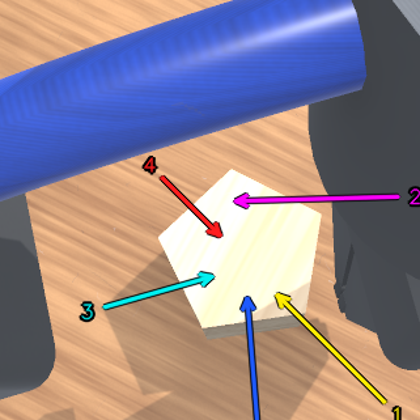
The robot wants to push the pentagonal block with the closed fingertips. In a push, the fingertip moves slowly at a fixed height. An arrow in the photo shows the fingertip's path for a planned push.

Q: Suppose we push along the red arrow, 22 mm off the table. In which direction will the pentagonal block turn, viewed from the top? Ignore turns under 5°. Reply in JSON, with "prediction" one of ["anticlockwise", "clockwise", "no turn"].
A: {"prediction": "no turn"}
